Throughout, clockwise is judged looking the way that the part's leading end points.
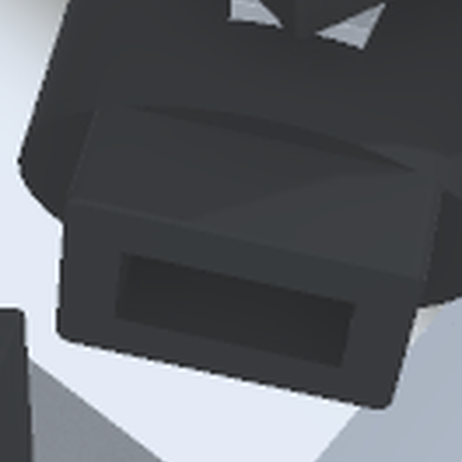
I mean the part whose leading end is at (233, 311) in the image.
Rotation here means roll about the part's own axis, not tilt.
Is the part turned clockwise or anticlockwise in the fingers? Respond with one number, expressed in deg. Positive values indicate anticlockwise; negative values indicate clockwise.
8
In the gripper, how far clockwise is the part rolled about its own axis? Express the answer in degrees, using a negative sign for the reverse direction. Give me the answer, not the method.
-8
